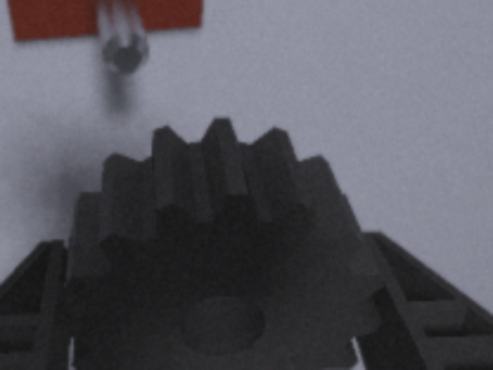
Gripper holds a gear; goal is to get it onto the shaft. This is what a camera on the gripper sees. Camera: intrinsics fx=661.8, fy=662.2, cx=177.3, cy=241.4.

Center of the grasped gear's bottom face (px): (209, 242)
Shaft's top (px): (127, 58)
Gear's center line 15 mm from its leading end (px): (220, 312)
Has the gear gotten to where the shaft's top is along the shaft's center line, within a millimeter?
No
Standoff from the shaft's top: 57 mm
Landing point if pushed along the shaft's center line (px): (153, 52)
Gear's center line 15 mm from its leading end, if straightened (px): (232, 319)
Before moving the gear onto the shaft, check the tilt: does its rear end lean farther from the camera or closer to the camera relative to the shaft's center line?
Closer
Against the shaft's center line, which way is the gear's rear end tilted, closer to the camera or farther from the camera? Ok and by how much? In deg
Closer, 7.7°
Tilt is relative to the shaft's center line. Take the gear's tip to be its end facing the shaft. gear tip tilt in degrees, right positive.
5.3
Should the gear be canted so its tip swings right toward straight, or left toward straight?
Left
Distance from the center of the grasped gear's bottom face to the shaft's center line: 6 mm
